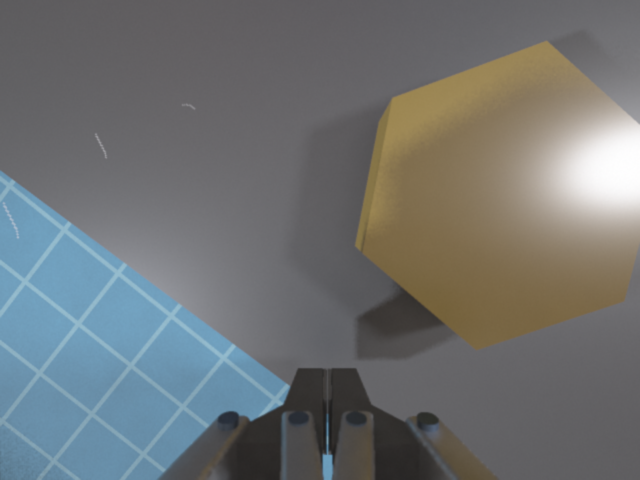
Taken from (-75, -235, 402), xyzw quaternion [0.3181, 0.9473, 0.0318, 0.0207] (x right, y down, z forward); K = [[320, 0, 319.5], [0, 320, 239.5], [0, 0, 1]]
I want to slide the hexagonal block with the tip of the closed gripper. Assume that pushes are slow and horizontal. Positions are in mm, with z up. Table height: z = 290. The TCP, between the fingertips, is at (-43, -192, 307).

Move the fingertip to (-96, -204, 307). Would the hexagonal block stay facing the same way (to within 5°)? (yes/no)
yes

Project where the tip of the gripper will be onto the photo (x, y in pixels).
(446, 260)
